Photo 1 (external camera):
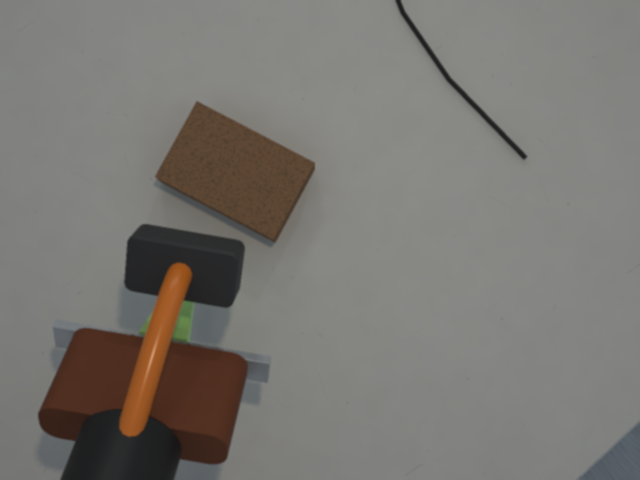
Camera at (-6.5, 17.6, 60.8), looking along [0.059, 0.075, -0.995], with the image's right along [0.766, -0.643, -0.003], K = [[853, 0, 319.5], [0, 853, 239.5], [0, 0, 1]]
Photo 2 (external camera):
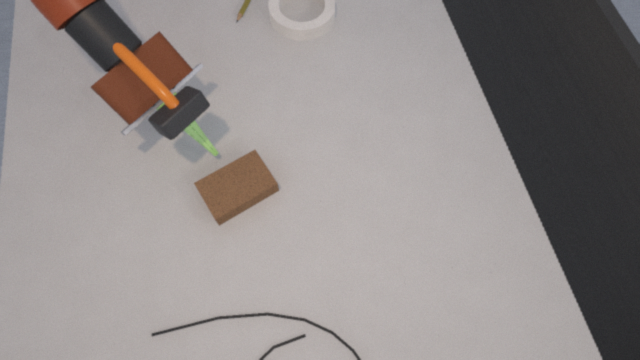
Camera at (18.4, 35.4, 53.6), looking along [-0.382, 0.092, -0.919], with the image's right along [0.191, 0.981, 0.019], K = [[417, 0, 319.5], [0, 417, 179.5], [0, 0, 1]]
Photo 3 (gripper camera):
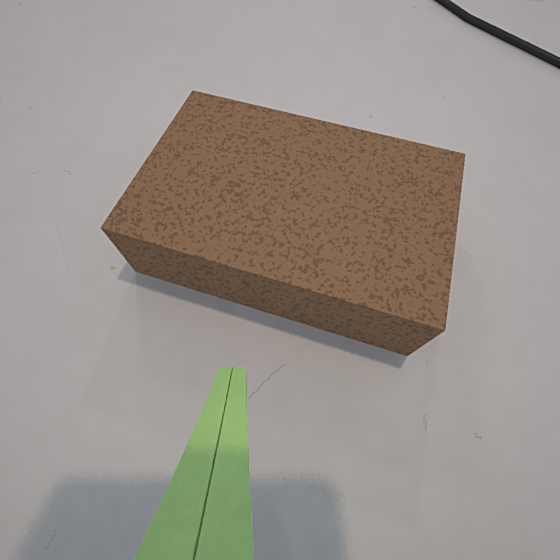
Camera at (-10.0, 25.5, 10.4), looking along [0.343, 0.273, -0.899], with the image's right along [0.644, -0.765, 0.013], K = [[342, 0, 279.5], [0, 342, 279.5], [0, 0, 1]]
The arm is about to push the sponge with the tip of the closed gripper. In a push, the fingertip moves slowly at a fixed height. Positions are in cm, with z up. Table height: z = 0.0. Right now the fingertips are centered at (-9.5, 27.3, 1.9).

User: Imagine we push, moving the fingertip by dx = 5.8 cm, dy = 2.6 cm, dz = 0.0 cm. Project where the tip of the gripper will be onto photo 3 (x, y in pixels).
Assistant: (299, 183)

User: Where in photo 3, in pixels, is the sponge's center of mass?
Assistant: (293, 215)

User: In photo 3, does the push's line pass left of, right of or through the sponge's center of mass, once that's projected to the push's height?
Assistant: Through it

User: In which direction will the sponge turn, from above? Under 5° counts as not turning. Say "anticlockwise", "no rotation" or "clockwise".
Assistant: no rotation
